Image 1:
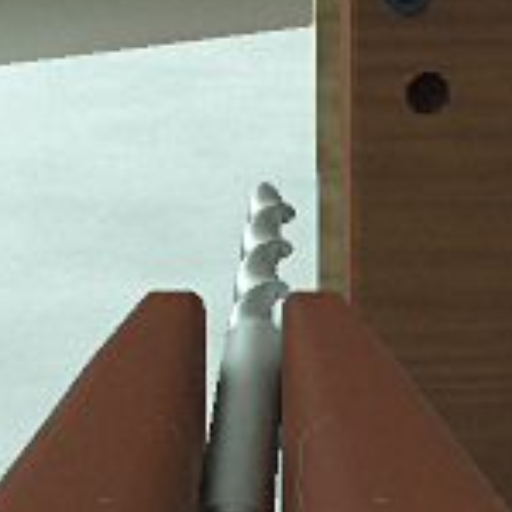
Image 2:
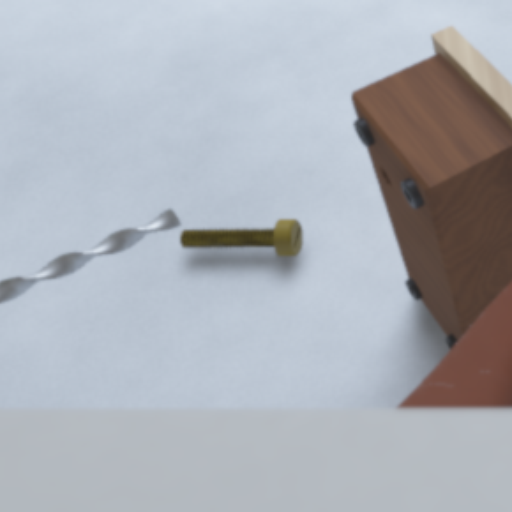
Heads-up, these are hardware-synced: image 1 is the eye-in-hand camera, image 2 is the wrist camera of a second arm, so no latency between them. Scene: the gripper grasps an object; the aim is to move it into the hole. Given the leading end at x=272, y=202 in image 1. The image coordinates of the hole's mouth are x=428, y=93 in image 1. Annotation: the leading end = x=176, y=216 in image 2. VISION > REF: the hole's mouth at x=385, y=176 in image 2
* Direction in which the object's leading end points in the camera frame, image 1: [0.05, -0.22, 0.97]
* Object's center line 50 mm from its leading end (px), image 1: x=243, y=440
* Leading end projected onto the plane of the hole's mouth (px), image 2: x=350, y=134
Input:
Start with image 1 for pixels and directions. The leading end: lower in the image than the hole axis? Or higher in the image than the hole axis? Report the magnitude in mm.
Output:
Lower, 1.5 mm
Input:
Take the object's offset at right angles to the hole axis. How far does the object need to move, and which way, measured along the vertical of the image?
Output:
1.5 mm toward the top
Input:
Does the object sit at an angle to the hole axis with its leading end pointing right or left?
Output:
Right
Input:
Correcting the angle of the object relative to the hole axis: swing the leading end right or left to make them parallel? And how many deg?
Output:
Left, 3°
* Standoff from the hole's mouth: 36.8 mm
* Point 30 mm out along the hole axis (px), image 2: x=239, y=249
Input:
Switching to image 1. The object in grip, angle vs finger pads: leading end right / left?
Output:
Right
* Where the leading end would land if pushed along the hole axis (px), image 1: x=266, y=107
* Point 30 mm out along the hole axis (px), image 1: x=463, y=164
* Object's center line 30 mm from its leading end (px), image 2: x=10, y=288
